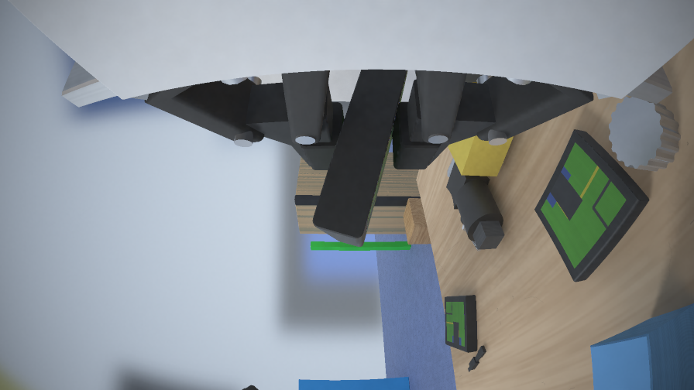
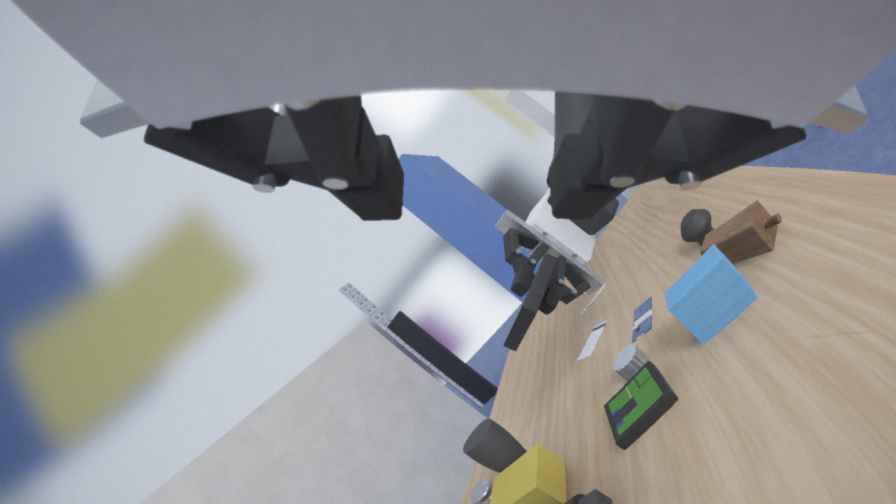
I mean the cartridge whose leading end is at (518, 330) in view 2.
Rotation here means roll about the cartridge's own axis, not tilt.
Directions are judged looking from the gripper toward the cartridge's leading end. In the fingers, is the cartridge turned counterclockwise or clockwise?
Clockwise

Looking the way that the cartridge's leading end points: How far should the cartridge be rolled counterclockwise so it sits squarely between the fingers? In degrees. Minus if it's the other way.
15.9

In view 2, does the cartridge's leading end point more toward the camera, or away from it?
Toward
